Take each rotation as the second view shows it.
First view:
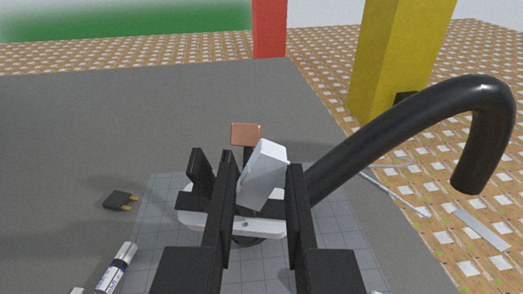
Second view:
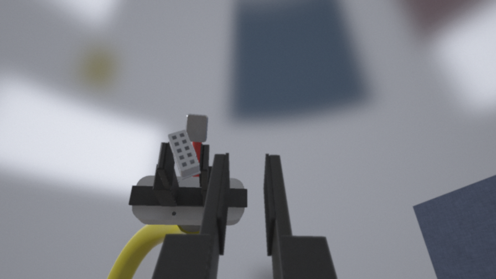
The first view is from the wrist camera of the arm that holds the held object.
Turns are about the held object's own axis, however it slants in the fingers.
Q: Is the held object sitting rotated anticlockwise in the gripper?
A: yes
